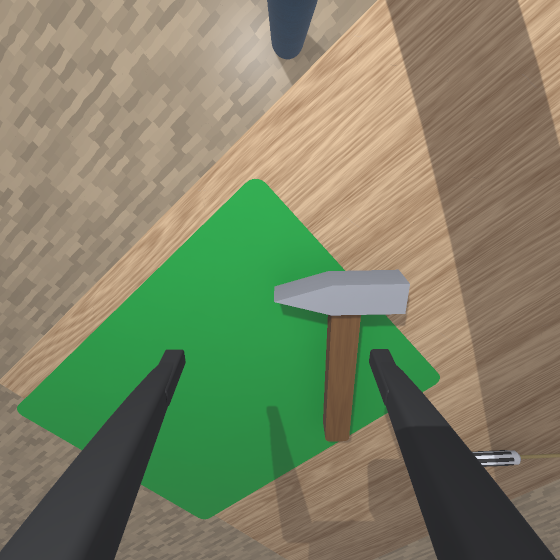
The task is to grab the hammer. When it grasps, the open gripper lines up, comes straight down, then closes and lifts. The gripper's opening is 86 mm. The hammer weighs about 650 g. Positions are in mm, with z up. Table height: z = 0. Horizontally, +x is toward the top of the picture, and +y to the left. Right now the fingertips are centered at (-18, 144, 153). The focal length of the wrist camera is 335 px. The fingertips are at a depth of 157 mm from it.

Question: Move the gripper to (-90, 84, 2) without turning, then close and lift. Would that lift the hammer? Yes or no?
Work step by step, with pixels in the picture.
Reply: Open fingertips: (295, 316) and (384, 316)
Their height above the table: 2 mm
Way in: clear.
The fingers overlap it by 20 mm from their tips.
Width at the pads: 26 mm
Once gripped, the pads press on it head-on.
Weight: about 650 g
Center of mass: (349, 300), 24 mm horizontally from the middle of where it's gripped
The pads can hold that.
Answer: Yes

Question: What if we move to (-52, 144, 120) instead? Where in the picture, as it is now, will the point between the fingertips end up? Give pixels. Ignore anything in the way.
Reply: (277, 366)

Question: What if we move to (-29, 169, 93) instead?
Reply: (238, 311)

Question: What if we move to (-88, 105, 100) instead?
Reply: (333, 388)

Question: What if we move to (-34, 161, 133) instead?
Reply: (245, 357)
